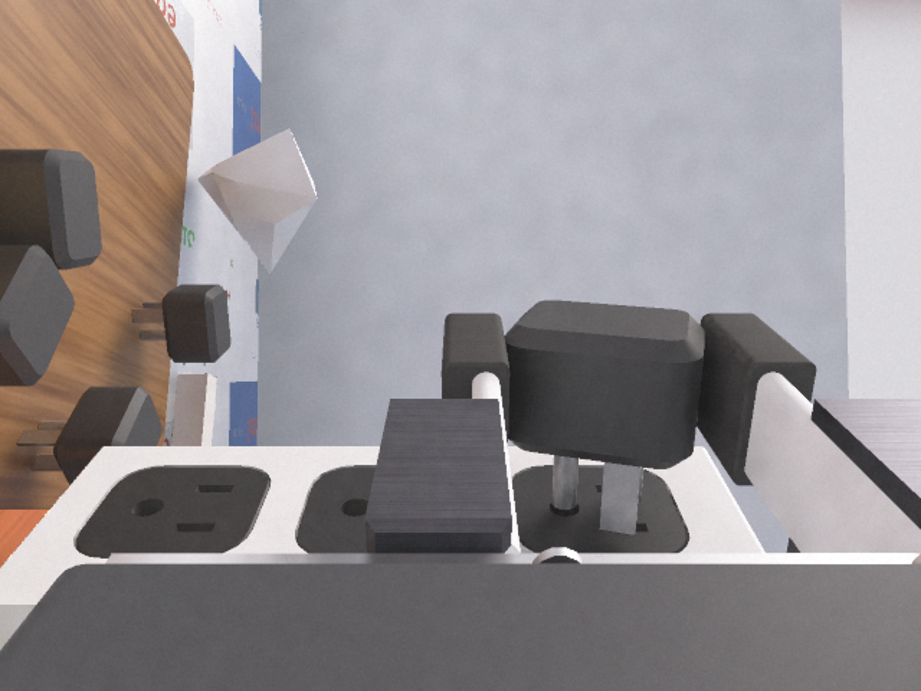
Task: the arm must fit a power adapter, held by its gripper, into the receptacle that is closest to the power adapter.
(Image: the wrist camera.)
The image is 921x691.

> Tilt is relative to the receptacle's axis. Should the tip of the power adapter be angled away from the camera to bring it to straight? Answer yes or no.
yes
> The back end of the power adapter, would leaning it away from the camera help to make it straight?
No
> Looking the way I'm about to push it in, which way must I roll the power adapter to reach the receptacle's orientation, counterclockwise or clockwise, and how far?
Counterclockwise, 18°.
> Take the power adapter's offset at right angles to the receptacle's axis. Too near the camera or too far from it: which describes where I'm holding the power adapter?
Too near the camera.
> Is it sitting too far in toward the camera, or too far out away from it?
Too far in toward the camera
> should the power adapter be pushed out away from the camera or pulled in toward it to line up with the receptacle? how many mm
pushed out away from the camera, 2 mm
